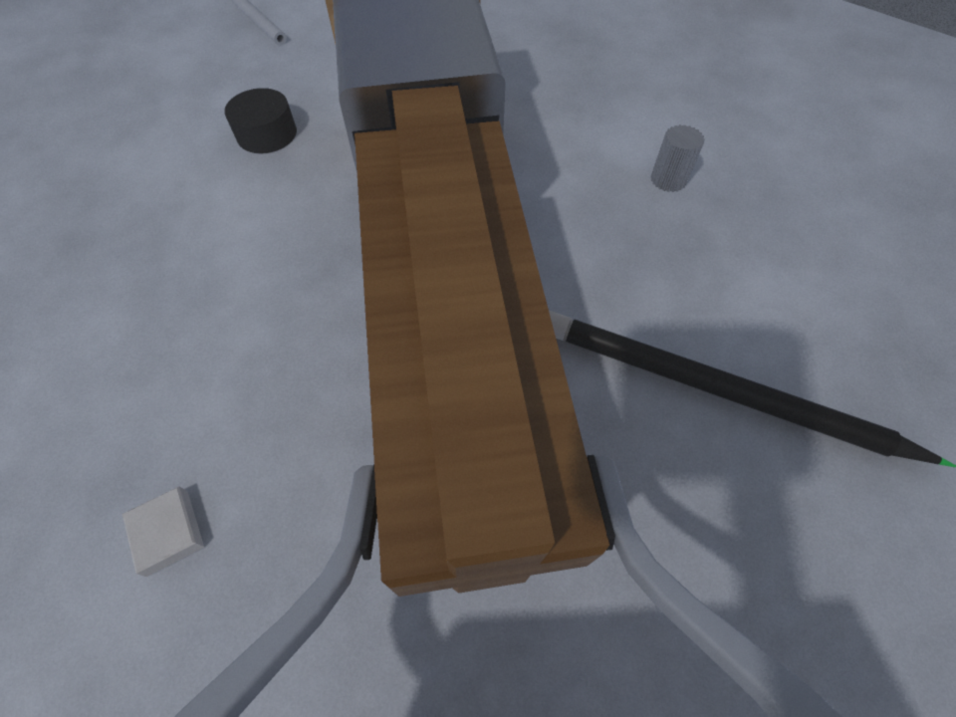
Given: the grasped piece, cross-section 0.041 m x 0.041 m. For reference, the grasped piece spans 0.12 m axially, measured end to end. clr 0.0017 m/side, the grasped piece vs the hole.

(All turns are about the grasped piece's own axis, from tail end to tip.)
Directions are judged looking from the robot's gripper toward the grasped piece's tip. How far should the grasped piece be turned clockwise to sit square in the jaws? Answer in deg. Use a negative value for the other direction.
-2
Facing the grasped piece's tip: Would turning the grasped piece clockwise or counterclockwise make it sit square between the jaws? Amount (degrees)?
2° clockwise
